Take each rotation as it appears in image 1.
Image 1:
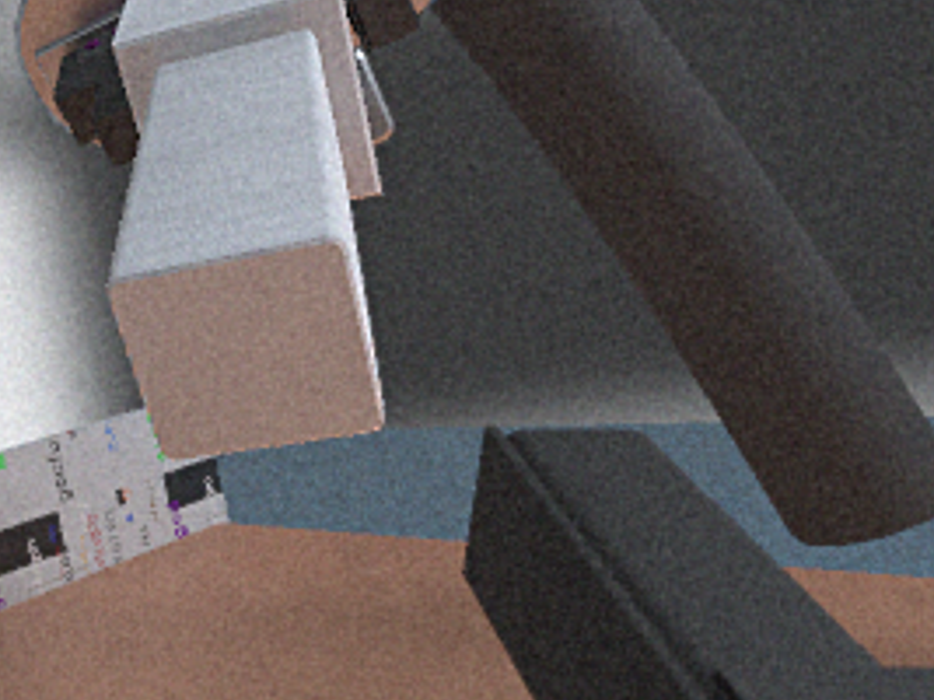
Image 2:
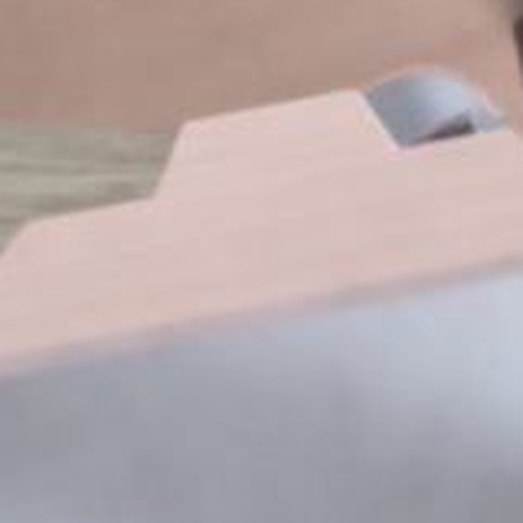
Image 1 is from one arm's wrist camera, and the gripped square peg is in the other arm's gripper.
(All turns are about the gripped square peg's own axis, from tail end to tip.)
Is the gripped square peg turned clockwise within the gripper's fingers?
Yes
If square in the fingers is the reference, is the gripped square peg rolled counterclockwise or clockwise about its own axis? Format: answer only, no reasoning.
Clockwise
